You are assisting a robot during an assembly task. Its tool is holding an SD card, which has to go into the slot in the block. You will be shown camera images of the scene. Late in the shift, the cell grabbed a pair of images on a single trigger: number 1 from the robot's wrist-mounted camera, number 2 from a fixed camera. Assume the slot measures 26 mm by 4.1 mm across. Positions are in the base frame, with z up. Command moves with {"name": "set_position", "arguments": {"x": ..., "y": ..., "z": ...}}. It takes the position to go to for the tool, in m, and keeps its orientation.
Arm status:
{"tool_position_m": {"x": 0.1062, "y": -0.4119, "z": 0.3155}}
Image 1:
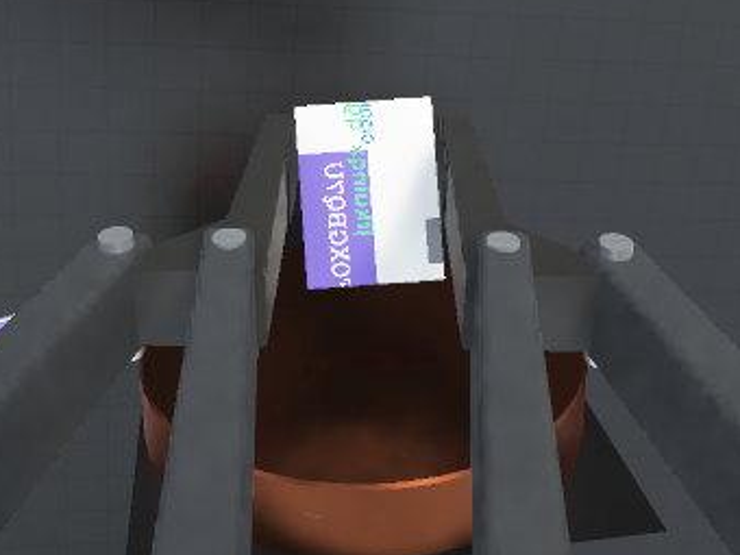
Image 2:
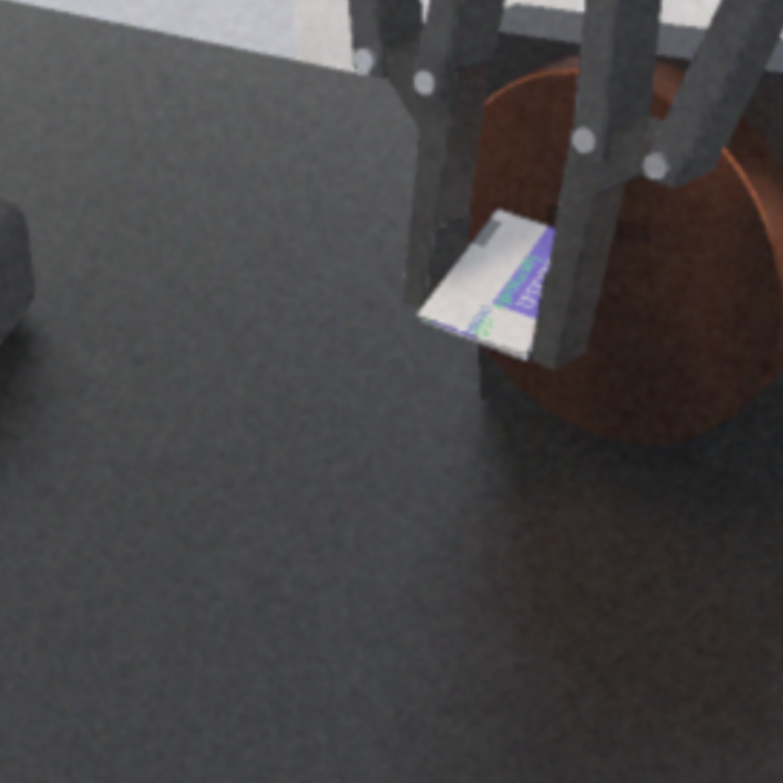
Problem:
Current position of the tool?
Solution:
{"x": 0.1062, "y": -0.4119, "z": 0.3155}
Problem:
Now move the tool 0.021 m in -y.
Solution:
{"name": "set_position", "arguments": {"x": 0.1062, "y": -0.4329, "z": 0.3155}}
